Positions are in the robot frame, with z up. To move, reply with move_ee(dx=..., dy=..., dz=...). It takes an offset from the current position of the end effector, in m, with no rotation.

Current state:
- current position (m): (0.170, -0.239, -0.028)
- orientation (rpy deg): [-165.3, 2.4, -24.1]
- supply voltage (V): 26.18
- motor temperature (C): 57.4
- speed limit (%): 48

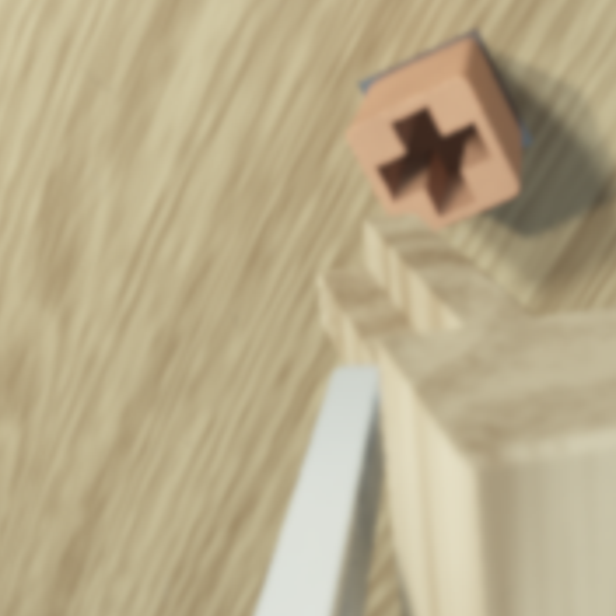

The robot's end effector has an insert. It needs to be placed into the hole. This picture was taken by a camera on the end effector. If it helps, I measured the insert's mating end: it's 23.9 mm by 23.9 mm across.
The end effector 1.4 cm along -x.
move_ee(dx=-0.014, dy=0.000, dz=0.000)
